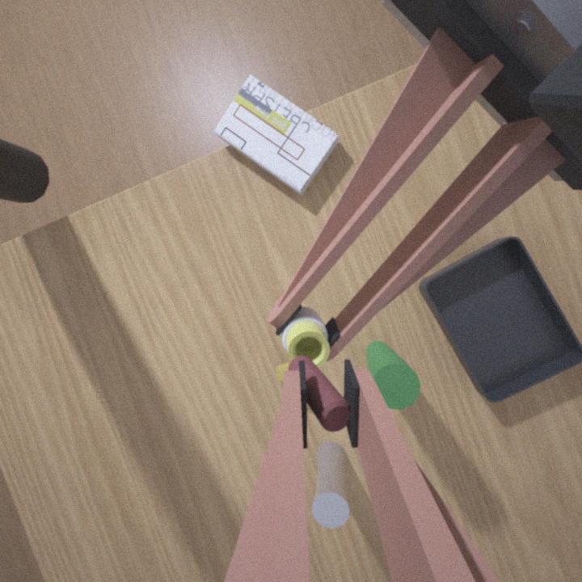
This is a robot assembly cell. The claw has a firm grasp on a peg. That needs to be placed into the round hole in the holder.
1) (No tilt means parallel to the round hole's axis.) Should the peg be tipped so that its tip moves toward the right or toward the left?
Its tip should move toward the right.
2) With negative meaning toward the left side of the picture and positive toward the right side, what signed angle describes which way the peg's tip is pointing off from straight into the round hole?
-12°
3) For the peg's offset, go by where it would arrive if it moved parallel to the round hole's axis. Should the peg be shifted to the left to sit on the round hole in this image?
No
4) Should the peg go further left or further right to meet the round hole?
right
